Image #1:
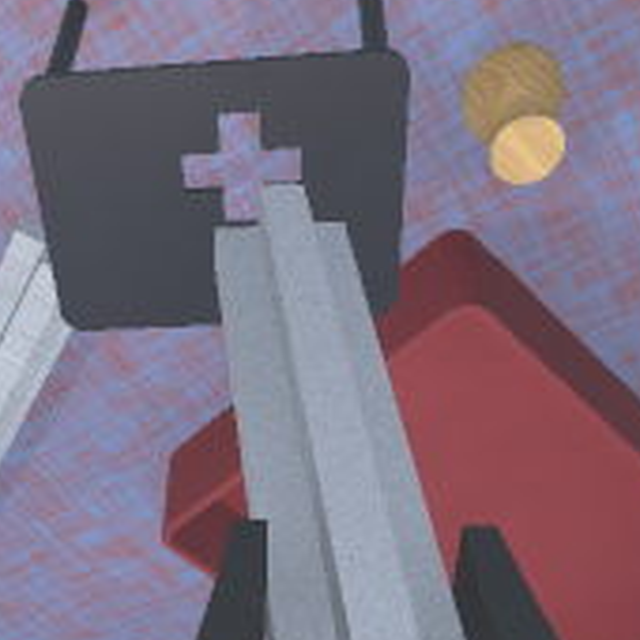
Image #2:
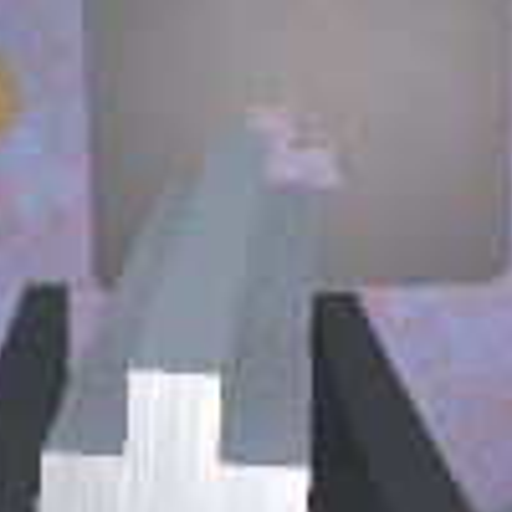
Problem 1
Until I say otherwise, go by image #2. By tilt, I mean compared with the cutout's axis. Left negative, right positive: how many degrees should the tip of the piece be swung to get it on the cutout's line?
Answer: -7°
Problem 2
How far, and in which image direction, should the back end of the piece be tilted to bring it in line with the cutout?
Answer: 7° to the right
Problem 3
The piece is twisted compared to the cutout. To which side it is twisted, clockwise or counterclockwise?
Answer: Clockwise
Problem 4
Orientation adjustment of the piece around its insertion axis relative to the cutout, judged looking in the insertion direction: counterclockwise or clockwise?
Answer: counterclockwise
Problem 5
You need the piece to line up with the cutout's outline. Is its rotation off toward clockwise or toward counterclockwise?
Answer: It's off toward clockwise.
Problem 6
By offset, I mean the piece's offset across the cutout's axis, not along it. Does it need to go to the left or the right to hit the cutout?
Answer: right
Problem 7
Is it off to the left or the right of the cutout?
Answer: left
